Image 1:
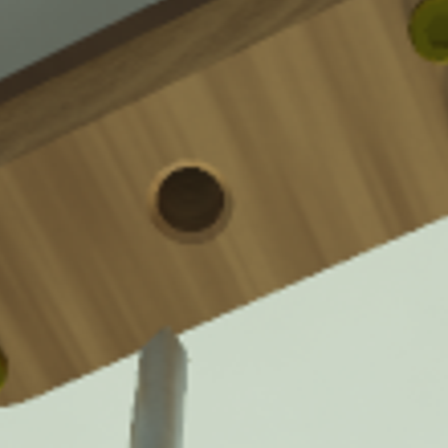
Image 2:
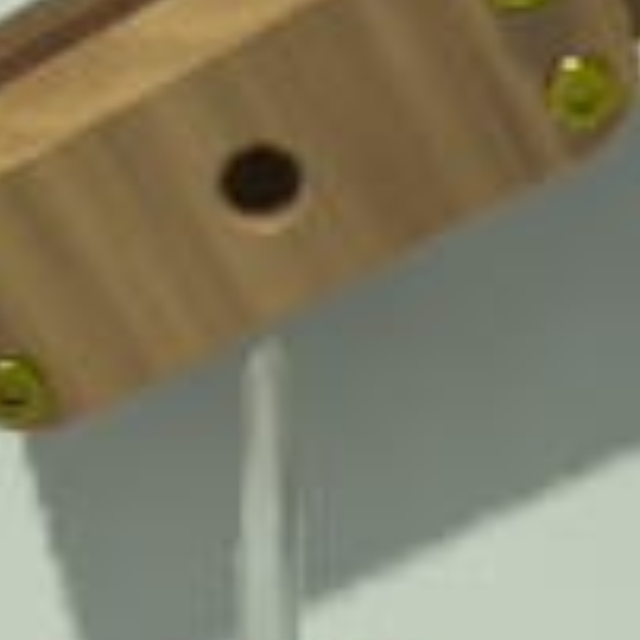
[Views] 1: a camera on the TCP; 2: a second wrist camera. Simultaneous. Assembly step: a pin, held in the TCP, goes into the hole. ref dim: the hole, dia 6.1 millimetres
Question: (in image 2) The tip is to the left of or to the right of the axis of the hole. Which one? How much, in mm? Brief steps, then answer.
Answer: Tip at (272, 339), hole at (261, 187)
Gap along the axis ≈ 27.8 mm
Pushed straight in, it lands at (274, 187)
Its miss has a component of 13.7 px right
Scale that way ≈ 12.87 px/mm
Offset = 13.7 / 12.87 = 1.1 mm
Answer: Right, 1.1 mm

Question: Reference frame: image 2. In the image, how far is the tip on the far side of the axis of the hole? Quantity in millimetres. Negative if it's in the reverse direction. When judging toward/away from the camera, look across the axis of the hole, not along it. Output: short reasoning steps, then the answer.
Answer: Image 2: tip at (272, 339), hole at (261, 187)
Image 1: tip at (166, 329), hole at (190, 203)
Let g be the gap along the axis, d the offset away from image 2's camera, and s the offset to the right in image 2
s ≈ 1.1 mm
In image 2 it looks 10.2 mm out along the axis: 0.37 g + 0.93 d - 0.01 s = 10.2
In image 1 it looks 9.3 mm out along the axis: 0.33 g - 0.94 d = 9.3
Solving: g = 27.9 mm, d = -0.1 mm
Answer: -0.1
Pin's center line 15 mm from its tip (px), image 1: (158, 418)
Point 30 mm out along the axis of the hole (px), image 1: (179, 341)
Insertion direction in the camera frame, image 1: [0.00, -0.56, 0.83]
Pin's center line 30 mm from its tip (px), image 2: (269, 554)
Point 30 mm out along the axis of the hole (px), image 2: (256, 352)
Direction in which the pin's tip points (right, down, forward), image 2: [0.02, -0.54, 0.84]
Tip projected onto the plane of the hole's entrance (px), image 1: (178, 202)
